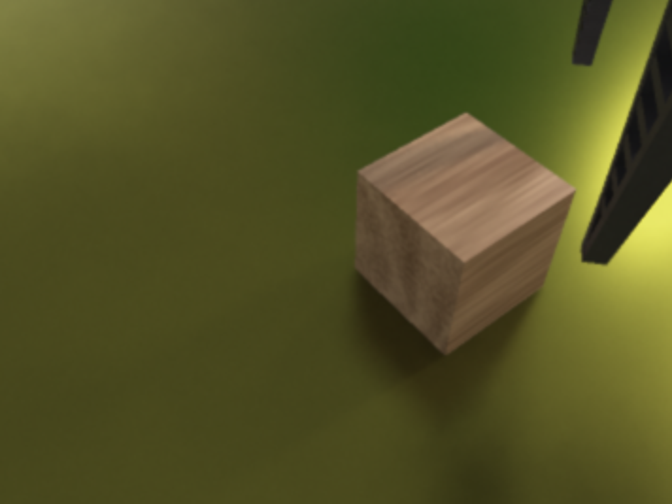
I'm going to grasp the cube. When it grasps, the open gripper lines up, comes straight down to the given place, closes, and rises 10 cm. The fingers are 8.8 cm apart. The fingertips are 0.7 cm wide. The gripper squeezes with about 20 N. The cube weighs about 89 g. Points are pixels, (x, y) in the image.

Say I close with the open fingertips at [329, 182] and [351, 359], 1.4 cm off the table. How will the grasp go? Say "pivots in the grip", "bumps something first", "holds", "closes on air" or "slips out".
closes on air
